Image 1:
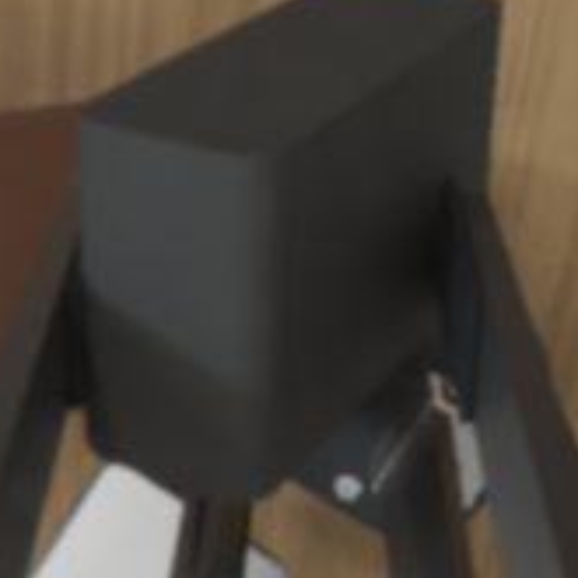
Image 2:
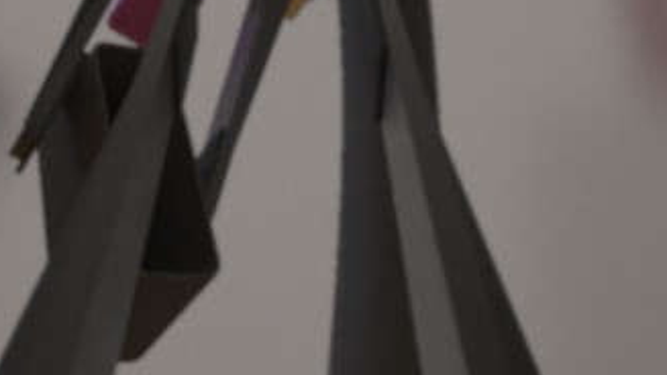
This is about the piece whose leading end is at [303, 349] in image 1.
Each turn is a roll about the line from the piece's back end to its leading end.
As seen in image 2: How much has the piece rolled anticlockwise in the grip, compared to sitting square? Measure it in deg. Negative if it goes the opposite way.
28
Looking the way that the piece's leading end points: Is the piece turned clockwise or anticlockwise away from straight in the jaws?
Clockwise
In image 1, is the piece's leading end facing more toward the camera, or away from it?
Away
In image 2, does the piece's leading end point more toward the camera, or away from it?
Toward
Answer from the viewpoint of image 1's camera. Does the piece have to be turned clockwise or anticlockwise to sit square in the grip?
Anticlockwise
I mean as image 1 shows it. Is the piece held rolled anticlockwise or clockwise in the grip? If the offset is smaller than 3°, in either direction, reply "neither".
Clockwise
